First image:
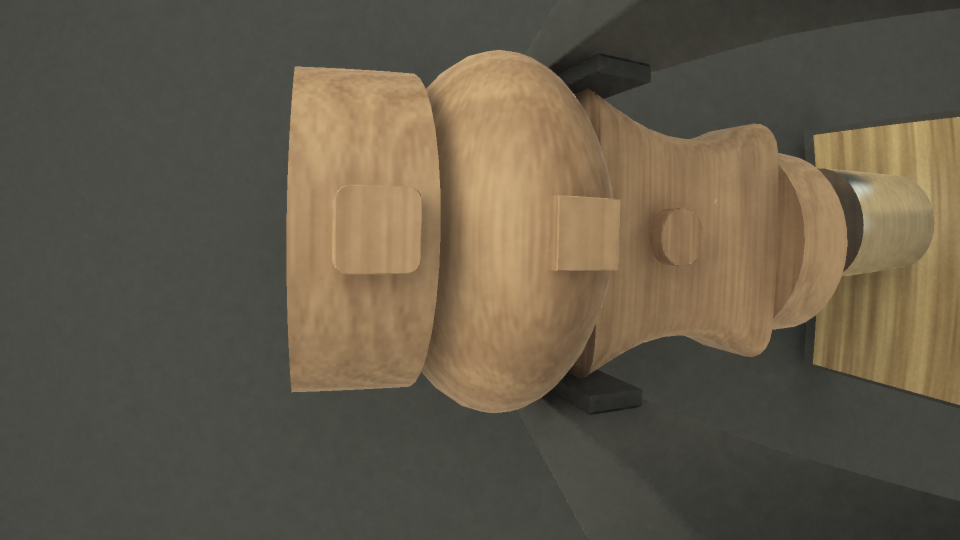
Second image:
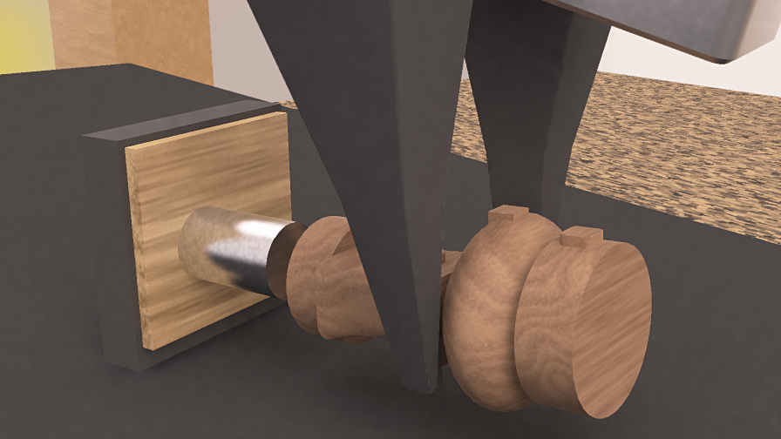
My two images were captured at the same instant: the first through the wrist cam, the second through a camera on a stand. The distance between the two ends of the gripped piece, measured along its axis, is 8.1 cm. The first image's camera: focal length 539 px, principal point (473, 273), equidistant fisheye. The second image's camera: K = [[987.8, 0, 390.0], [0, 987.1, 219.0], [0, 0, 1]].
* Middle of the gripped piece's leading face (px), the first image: (777, 241)
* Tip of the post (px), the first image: (820, 223)
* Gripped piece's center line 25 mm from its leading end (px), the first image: (677, 237)
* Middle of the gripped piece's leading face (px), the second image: (327, 275)
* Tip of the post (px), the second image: (291, 261)
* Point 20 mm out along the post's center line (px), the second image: (353, 274)
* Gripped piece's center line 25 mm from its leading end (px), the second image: (404, 290)
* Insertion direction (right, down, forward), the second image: [-0.83, -0.15, 0.54]
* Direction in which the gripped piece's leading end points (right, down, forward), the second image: [-0.79, -0.11, 0.61]
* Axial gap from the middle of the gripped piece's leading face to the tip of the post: 9.2 mm
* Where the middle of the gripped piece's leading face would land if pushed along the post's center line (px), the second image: (299, 269)
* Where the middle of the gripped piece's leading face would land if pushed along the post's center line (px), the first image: (807, 239)
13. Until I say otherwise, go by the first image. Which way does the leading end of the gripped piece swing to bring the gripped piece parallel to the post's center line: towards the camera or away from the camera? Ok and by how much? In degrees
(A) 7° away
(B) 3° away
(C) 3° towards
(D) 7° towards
C
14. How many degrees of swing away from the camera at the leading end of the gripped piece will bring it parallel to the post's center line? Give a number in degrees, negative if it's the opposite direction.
-3
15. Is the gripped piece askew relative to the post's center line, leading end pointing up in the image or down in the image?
Down
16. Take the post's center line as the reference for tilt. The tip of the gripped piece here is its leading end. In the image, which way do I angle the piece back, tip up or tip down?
Tip up
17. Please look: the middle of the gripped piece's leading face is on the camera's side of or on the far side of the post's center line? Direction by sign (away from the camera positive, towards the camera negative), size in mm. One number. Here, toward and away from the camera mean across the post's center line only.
3.4
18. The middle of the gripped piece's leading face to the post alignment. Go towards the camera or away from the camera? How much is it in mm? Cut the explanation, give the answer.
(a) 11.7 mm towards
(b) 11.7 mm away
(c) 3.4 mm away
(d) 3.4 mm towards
d
